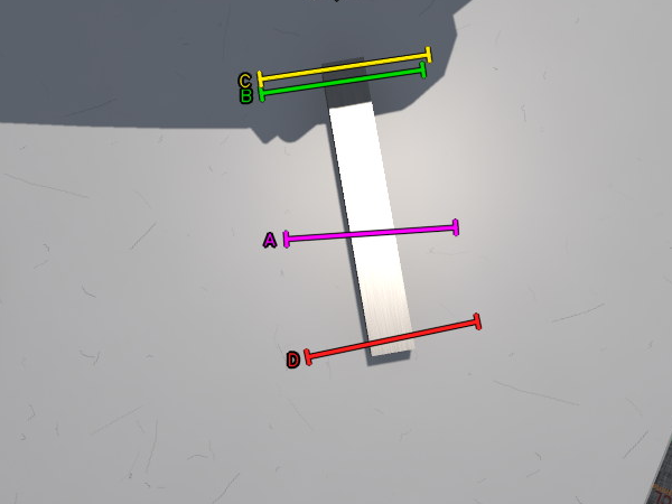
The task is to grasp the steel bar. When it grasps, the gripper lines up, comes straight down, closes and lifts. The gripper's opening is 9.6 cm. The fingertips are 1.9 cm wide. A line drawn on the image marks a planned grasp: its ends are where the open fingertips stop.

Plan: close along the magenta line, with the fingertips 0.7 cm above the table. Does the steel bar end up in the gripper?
Yes.
